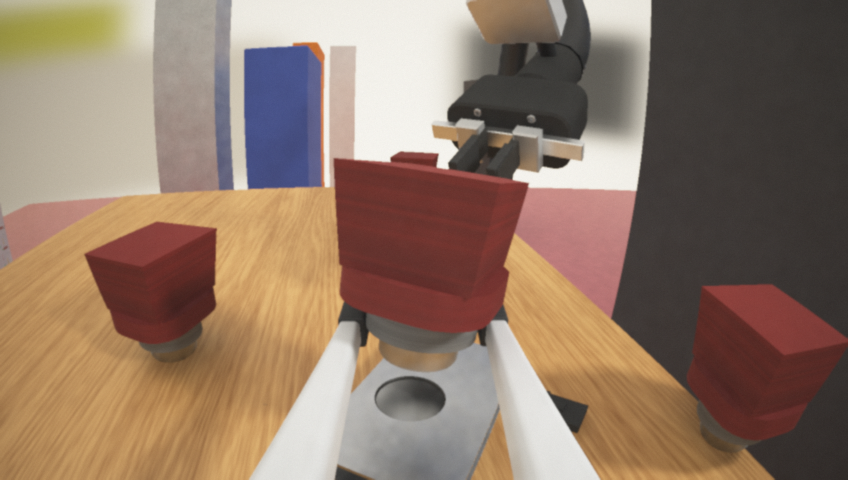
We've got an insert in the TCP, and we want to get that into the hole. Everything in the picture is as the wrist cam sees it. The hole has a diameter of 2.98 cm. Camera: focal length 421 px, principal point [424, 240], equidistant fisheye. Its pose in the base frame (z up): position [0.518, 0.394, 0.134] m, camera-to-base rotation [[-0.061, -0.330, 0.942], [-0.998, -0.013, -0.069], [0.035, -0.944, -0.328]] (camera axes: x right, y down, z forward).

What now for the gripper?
Swing the insert's top 6 deg to the left and 8 deg toward the viewer, pivoting on its lower end. Move the insert 2.4 mm to the left and 12.3 mm away from the viewer. Then guide it straight in.
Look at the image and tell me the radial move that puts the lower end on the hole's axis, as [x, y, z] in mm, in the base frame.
[12.4, 1.7, 0.0]
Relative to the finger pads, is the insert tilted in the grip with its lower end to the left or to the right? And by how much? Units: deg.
8 deg left
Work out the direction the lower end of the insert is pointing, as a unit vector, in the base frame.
[-0.13, 0.11, -0.99]
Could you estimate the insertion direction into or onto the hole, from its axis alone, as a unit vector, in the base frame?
[0.00, 0.00, -1.00]
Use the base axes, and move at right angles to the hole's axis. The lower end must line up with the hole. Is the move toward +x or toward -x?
+x
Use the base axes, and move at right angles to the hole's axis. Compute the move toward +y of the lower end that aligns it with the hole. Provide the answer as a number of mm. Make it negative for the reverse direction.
1.7
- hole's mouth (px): [410, 397]
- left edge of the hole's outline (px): [376, 395]
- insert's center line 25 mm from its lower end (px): [426, 290]
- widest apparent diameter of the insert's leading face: 75 px
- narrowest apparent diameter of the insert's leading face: 33 px
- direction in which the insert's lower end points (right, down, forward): [-0.14, 0.97, 0.20]
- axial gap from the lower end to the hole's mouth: 32.2 mm
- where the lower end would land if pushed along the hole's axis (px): [415, 416]
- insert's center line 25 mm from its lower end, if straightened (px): [419, 293]
